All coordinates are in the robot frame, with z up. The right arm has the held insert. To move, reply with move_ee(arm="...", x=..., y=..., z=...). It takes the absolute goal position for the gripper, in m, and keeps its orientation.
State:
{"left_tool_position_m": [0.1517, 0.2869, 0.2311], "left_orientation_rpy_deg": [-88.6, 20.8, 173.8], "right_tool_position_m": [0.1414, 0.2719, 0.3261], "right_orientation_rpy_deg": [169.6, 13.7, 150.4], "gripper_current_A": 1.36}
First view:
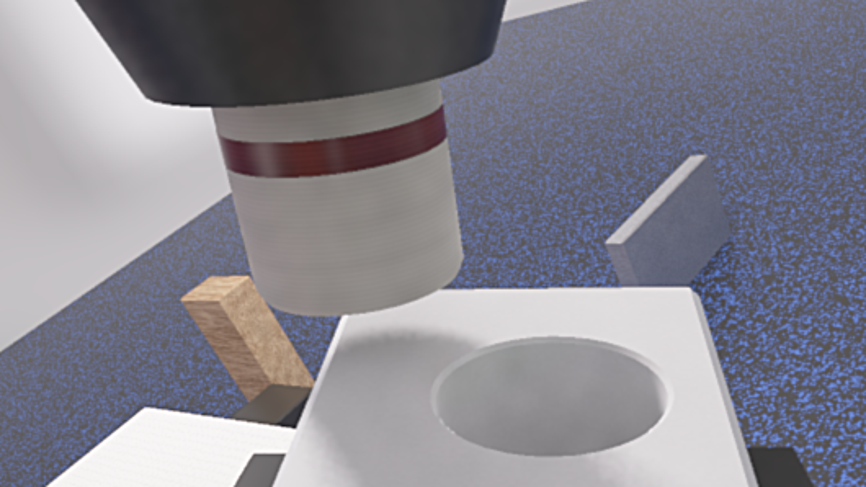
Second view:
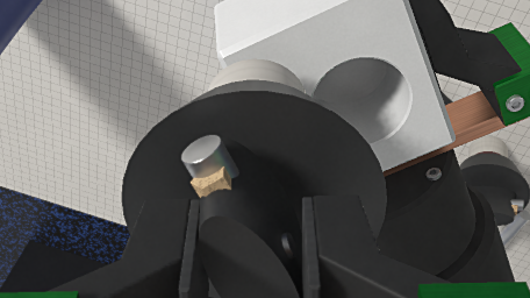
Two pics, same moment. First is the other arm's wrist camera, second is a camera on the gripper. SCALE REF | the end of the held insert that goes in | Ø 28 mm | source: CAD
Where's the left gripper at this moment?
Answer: [0.1517, 0.2869, 0.2311]

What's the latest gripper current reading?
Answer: 1.36 A
